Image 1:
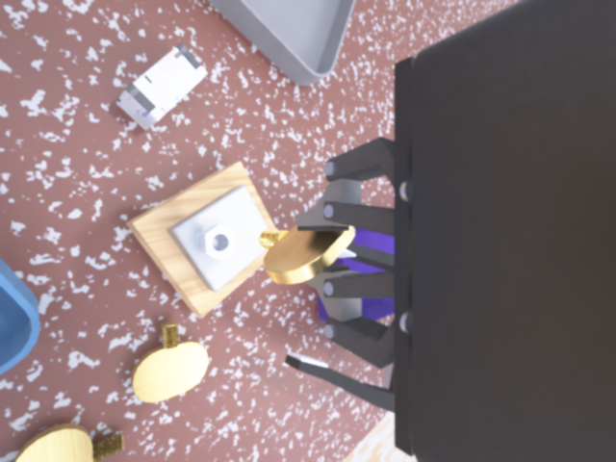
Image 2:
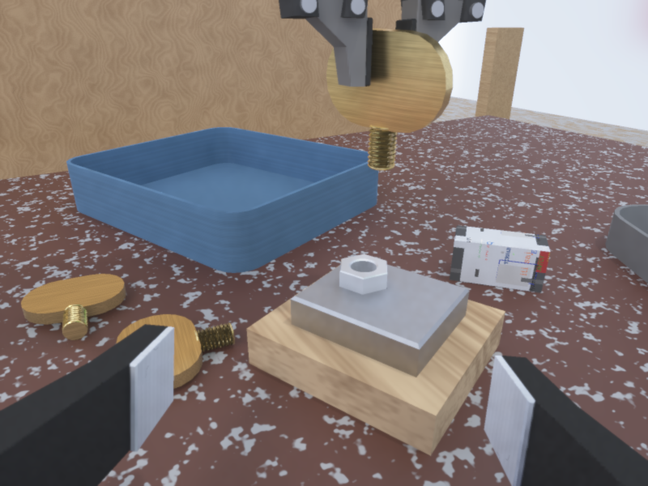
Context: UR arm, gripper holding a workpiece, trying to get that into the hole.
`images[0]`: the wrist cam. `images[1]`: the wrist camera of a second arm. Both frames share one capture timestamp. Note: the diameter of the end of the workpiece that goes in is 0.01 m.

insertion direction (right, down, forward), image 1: [-0.68, -0.02, 0.74]
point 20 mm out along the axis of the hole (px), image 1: [238, 244]

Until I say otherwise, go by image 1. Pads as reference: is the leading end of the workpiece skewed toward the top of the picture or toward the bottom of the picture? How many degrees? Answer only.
up, 3°
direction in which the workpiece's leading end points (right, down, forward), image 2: [0.00, 0.88, 0.48]

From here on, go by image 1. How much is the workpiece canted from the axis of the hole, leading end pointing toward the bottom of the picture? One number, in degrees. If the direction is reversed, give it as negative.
-1

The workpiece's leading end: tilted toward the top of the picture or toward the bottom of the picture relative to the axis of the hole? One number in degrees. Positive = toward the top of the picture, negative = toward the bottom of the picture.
1
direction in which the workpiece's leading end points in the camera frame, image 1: [-0.72, -0.05, 0.69]
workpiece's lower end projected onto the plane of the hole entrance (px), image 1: [226, 236]
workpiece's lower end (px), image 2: [381, 166]
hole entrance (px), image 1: [221, 242]

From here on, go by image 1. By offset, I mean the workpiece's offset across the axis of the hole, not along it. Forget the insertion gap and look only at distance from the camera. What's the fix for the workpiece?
Move it toward the camera.

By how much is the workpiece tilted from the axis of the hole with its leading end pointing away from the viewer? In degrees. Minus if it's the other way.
-4

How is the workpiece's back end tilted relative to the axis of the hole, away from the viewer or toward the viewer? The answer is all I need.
away
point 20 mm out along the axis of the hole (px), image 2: [365, 219]
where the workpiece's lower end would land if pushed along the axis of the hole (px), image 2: [375, 267]
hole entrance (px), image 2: [363, 265]
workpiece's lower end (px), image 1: [266, 239]

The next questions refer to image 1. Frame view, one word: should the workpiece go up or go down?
down

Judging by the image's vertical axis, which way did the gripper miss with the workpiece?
Up
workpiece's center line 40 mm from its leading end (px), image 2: [388, 47]
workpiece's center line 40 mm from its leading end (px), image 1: [328, 245]

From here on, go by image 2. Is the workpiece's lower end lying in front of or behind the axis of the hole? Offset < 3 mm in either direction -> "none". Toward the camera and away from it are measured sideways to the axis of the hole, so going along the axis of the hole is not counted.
none

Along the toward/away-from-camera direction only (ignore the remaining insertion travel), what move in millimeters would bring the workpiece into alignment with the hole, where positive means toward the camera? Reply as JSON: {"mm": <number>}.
{"mm": -1.3}
